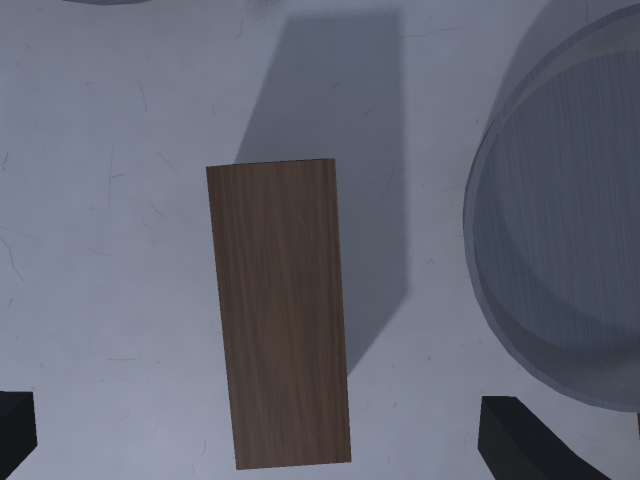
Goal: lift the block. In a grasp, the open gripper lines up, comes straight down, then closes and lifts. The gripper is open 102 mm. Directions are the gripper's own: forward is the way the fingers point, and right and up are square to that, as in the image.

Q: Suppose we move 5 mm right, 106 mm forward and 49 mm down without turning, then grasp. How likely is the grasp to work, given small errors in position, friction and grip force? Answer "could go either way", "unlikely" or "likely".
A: likely

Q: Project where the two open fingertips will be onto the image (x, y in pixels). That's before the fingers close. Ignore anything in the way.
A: (182, 392) and (401, 395)

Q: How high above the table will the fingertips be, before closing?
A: 12 mm

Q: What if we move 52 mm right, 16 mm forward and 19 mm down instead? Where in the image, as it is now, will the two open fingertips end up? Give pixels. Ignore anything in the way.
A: (269, 452) and (639, 455)

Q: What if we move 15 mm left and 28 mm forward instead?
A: (36, 365) and (393, 369)

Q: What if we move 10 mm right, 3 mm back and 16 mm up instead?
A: (68, 357) and (536, 363)

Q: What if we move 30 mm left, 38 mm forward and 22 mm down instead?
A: (13, 417) and (339, 420)

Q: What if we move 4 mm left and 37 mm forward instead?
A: (89, 353) and (423, 357)

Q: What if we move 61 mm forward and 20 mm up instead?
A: (129, 269) and (423, 274)
